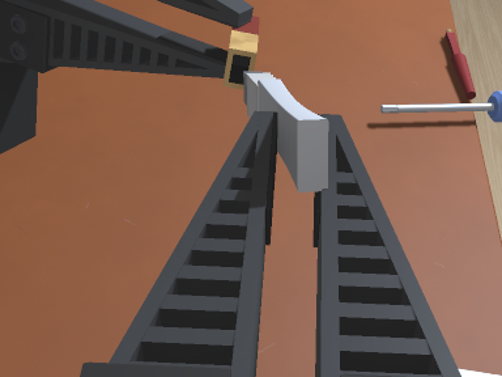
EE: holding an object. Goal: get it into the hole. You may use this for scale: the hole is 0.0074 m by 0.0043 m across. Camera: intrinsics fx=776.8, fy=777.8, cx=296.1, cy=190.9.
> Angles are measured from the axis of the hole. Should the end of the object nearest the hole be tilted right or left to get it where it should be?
right
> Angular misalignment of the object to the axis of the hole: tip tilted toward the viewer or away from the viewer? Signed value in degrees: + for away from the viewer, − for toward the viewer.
16
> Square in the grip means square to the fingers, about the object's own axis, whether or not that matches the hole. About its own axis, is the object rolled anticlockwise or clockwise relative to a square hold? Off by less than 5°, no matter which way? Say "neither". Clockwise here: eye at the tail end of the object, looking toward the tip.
neither
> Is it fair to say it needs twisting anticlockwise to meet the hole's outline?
No
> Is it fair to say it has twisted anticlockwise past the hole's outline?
Yes
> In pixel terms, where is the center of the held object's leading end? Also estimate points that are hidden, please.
(252, 86)
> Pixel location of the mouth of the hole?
(239, 69)
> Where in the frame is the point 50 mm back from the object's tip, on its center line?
(288, 128)
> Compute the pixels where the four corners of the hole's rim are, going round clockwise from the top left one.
(233, 53), (250, 57), (245, 85), (228, 82)
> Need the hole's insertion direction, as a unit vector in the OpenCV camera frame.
[-0.02, -0.51, 0.86]
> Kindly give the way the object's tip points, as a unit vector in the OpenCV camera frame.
[-0.18, -0.27, 0.94]
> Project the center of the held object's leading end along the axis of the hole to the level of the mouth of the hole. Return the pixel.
(253, 71)
